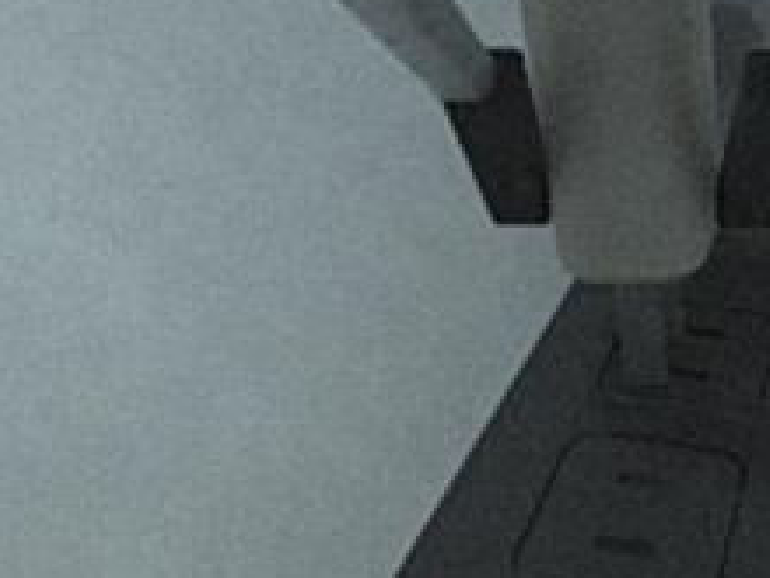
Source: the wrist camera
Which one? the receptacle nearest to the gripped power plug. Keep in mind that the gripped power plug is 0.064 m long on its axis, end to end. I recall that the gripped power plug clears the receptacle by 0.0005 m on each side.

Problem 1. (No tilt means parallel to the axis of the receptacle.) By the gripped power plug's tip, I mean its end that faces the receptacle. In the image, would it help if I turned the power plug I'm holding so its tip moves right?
No
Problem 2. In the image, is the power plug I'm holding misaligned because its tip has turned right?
Yes
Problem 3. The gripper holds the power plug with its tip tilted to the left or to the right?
The tip is tilted to the right.
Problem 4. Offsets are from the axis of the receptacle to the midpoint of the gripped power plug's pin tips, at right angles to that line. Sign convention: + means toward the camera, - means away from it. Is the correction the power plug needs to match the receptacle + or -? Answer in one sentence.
The correction is -.
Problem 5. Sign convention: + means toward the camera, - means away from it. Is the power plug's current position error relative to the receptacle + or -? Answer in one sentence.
The error is +.
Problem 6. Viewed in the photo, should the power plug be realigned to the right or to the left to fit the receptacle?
Right
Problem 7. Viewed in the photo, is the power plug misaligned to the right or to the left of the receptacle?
Left
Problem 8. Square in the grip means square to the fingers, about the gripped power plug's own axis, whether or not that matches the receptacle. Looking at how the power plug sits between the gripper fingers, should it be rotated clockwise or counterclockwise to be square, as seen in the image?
Counterclockwise
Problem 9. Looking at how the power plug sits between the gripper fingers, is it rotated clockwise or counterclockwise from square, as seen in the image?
Clockwise
